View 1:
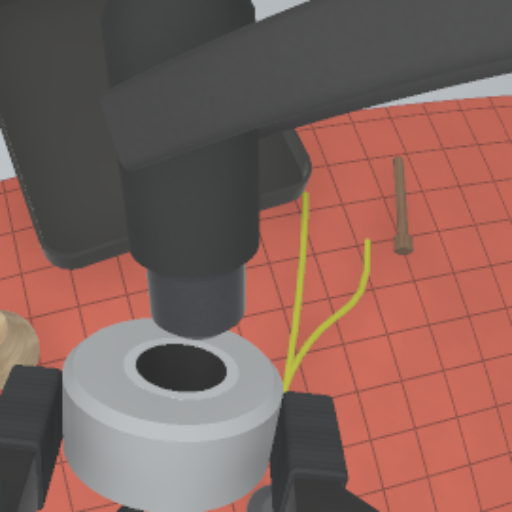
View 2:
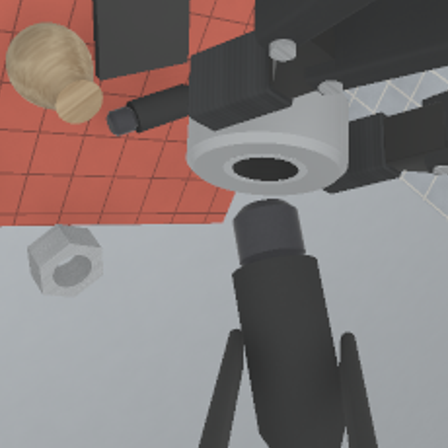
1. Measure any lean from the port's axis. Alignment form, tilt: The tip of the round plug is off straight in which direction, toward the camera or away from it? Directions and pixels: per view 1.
The tip is off straight by 10° away from the camera.
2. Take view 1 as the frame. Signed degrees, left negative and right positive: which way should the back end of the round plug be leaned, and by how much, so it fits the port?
+7°
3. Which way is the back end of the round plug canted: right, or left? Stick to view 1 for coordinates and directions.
It's canted left.
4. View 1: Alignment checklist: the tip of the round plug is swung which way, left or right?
right
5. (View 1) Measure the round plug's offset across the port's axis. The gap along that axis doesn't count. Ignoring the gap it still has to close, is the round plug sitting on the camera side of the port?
Yes
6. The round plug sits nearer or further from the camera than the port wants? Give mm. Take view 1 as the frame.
Nearer, 1.3 mm.
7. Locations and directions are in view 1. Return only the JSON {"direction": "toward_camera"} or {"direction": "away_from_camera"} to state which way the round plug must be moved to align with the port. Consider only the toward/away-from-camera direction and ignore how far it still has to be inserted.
{"direction": "away_from_camera"}
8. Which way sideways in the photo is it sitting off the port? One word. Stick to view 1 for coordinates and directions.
right
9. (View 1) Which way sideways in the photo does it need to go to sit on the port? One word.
left
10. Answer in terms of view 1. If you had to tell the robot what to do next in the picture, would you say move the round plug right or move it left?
I'd say move it left.
